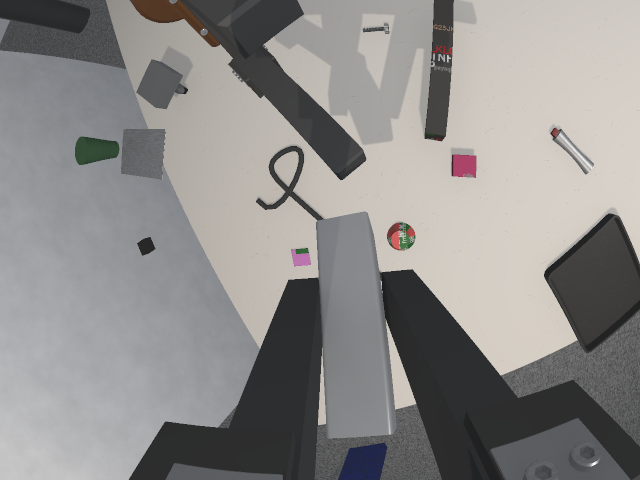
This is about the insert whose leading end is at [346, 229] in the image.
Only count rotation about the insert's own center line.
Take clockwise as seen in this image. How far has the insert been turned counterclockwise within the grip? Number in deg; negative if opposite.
11.4
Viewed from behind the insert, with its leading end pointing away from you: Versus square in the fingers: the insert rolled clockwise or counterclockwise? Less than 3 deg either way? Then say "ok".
Counterclockwise
